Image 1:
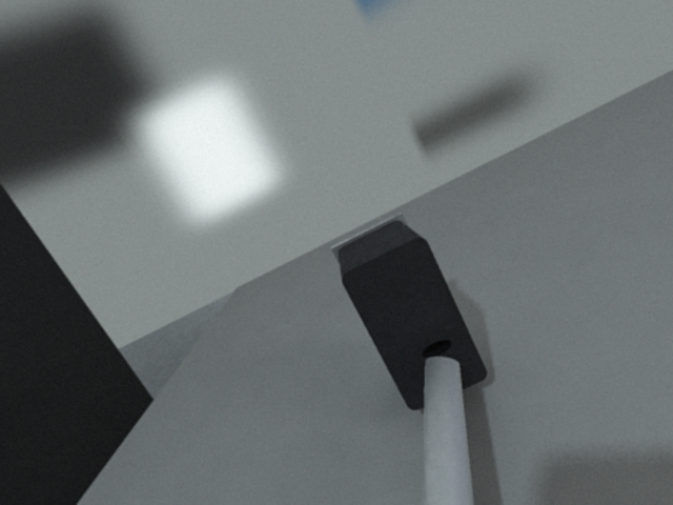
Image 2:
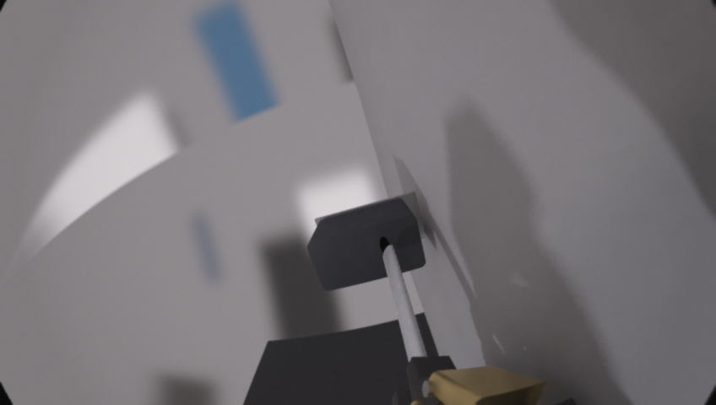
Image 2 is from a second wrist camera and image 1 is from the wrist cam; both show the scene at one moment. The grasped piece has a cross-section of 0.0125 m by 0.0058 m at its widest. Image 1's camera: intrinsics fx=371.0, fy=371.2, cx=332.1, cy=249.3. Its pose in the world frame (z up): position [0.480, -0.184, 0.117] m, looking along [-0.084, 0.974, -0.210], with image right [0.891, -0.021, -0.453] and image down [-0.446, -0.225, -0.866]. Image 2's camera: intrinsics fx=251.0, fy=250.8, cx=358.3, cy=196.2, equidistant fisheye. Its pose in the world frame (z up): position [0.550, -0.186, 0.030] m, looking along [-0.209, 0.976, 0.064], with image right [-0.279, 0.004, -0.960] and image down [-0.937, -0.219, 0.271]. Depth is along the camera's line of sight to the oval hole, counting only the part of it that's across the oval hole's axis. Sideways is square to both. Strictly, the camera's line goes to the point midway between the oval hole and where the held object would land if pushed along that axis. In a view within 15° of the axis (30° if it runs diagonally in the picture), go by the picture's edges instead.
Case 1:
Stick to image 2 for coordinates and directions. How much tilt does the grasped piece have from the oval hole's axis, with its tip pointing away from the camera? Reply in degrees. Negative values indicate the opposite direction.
-17
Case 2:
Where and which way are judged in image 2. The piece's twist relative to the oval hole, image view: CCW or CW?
CW
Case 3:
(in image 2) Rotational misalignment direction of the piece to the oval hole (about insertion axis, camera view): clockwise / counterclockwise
clockwise
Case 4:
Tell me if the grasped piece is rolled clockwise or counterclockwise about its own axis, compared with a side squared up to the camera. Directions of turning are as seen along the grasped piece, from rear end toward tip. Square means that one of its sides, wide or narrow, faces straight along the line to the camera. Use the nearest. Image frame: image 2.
Clockwise
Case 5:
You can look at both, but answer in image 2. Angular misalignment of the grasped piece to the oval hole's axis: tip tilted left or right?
Left
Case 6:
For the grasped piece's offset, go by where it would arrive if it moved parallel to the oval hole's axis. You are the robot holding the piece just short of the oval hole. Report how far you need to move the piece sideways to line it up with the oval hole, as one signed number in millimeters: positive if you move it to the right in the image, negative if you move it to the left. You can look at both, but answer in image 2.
-1 mm
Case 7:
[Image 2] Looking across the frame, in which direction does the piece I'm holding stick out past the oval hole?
To the right.
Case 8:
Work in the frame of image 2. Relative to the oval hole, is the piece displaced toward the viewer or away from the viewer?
Away from the viewer
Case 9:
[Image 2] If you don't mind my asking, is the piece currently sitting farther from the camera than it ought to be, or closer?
farther
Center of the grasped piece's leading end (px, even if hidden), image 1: (442, 361)
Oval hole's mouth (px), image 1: (436, 348)
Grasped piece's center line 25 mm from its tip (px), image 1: (444, 410)
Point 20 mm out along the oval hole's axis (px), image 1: (453, 376)
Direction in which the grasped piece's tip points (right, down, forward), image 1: [0.24, -0.36, 0.90]
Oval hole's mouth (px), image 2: (385, 246)
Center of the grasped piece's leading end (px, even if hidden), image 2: (388, 252)
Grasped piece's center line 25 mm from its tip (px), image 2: (397, 285)
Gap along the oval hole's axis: 8 mm
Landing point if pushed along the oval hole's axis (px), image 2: (386, 246)
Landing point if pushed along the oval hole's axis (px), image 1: (436, 351)
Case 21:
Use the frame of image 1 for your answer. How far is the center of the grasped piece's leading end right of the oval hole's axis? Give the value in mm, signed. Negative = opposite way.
-1
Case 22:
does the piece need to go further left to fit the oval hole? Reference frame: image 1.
no
